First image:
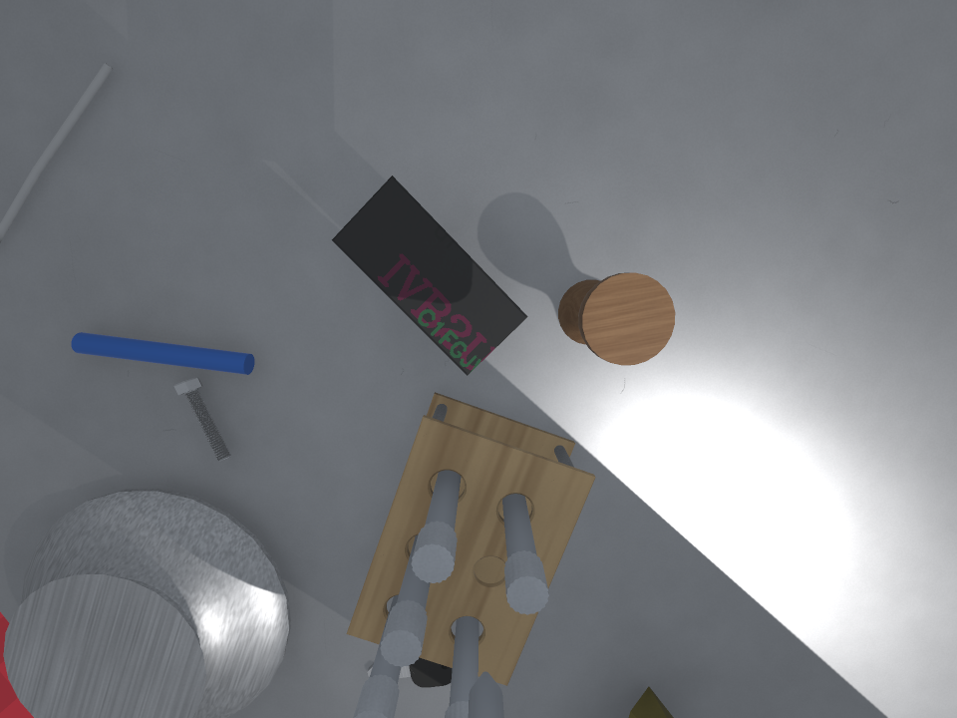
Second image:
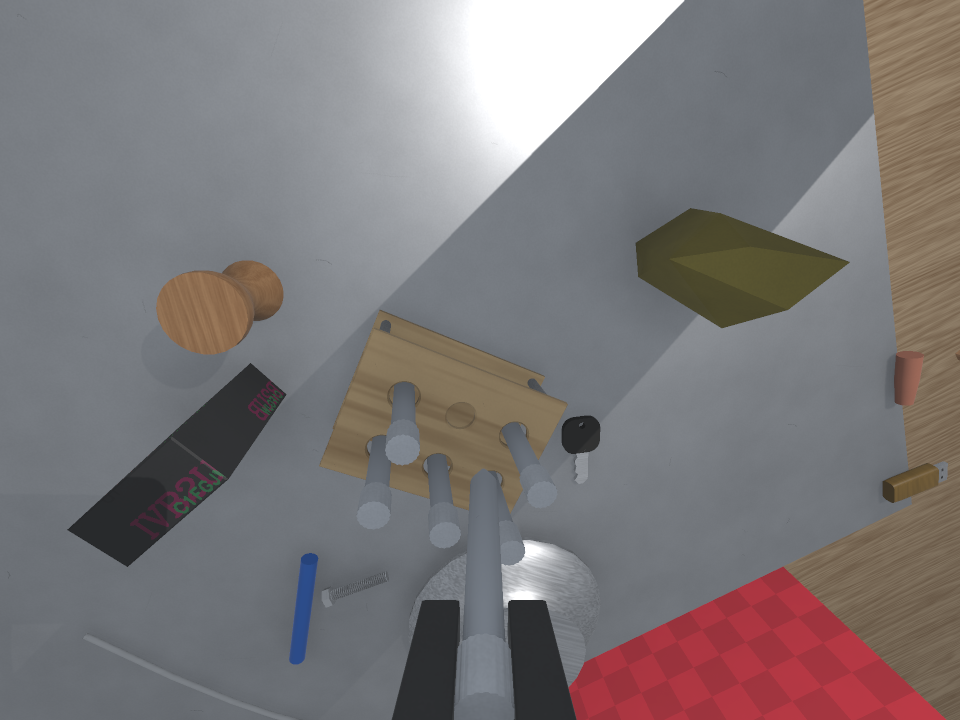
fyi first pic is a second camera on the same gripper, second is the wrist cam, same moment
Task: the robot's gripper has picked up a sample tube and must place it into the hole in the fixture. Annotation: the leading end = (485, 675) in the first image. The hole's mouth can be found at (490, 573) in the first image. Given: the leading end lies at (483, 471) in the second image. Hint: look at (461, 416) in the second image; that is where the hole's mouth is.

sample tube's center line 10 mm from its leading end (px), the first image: (485, 701)
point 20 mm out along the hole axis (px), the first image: (491, 609)
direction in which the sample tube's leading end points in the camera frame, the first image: [0.00, 0.00, 1.00]
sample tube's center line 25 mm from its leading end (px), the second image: (483, 513)
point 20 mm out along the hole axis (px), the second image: (466, 437)
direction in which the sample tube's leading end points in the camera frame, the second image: [0.00, -0.29, 0.96]
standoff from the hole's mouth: 42 mm
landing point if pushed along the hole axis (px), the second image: (468, 421)
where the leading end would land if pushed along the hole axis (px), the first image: (485, 582)
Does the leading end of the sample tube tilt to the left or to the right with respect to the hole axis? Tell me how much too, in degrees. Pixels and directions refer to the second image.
right, 8 deg
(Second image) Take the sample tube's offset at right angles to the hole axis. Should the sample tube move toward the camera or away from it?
toward
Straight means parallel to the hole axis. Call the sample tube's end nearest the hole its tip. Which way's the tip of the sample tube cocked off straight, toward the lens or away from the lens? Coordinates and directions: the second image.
Away
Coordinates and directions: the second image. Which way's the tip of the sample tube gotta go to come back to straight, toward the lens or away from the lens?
Toward
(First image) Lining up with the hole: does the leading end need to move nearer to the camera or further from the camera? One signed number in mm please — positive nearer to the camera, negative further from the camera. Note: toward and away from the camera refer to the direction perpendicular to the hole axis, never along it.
+4
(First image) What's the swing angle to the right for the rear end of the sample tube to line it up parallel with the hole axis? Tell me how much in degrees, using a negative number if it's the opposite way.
0
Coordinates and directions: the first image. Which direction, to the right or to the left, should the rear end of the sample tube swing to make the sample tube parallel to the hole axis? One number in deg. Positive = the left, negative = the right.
0
